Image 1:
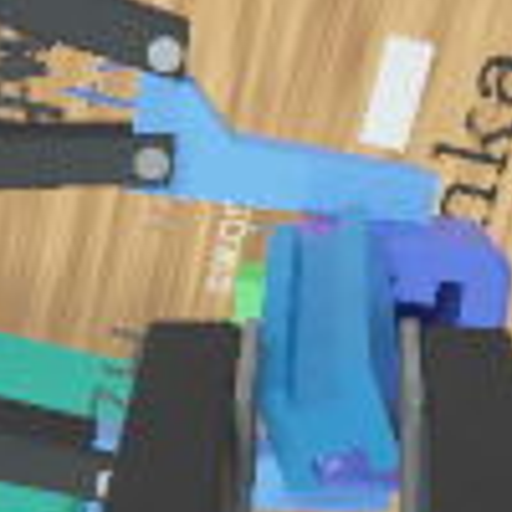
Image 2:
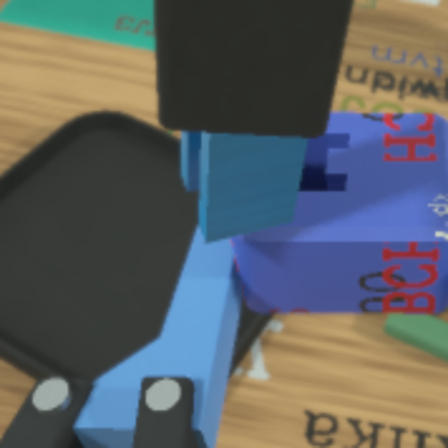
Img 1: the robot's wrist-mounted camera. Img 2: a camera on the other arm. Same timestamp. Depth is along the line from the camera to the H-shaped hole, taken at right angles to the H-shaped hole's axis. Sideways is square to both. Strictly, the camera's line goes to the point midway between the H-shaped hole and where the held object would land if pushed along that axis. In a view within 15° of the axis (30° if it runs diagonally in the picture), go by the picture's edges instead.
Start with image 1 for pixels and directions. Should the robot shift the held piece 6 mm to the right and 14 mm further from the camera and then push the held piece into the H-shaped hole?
Not yet. Swing the held piece's rear end 8 degrees to the right and 9 degrees nearer to the camera, pivoting on its tip. Twist it 26 degrees clockwise, as seen from its rear end. Then make that move, and guide it straight in.

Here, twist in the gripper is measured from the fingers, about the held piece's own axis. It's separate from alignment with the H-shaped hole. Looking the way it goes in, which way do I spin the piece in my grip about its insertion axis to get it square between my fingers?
Clockwise

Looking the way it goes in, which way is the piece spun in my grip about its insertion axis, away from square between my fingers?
Counterclockwise
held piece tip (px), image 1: [332, 257]
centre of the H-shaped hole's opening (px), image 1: [410, 324]
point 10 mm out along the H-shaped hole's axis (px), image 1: [419, 345]
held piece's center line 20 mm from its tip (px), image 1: [330, 325]
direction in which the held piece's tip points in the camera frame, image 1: [-0.01, -0.35, 0.94]
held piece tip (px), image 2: [236, 197]
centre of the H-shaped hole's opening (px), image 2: [307, 160]
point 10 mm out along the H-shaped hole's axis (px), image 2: [303, 115]
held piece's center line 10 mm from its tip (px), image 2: [240, 153]
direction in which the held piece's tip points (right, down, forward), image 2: [-0.20, 0.67, 0.72]
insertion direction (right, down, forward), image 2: [0.00, 0.72, 0.69]
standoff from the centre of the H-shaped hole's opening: 5 mm
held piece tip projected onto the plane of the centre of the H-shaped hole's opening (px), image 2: [241, 219]
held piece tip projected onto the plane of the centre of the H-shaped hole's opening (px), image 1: [329, 249]

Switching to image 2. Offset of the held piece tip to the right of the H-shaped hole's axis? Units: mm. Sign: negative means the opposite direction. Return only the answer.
-12

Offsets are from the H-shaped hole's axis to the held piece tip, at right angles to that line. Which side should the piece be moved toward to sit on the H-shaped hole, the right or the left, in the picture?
right
